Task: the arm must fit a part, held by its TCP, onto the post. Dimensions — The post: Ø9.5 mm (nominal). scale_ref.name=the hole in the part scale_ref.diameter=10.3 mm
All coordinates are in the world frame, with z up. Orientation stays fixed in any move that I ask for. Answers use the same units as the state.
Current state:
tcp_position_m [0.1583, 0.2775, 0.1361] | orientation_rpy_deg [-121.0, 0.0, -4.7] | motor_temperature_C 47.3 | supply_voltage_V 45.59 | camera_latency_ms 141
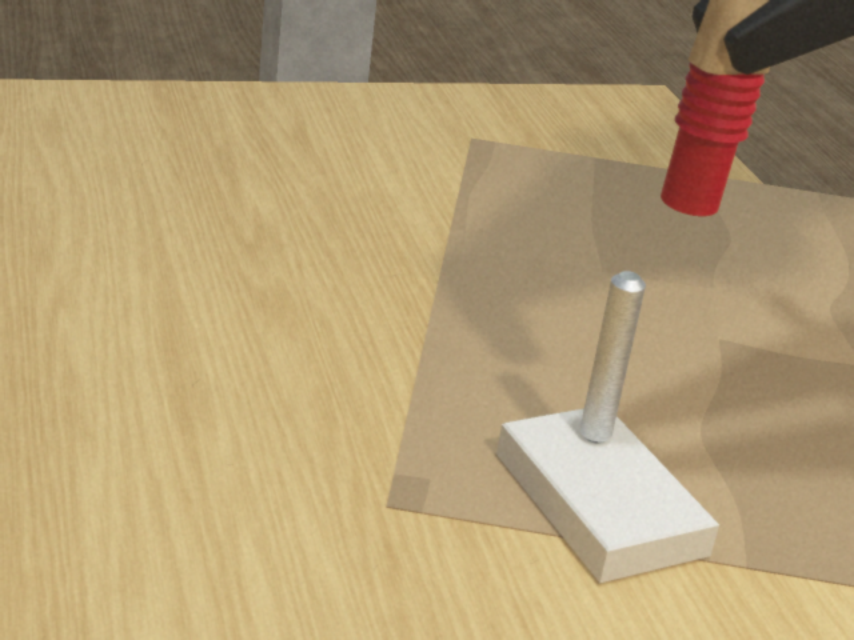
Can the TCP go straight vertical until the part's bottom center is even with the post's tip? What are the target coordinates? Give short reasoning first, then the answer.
Now at [0.1583, 0.2775, 0.1361]
Move by [0.0000, 0.0000, -0.0245]
x: 0.1583 + 0.0000 = 0.1583
y: 0.2775 + 0.0000 = 0.2775
z: 0.1361 - 0.0245 = 0.1116
Answer: [0.1583, 0.2775, 0.1116]
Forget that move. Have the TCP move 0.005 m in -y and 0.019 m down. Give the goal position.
[0.1583, 0.2725, 0.1171]
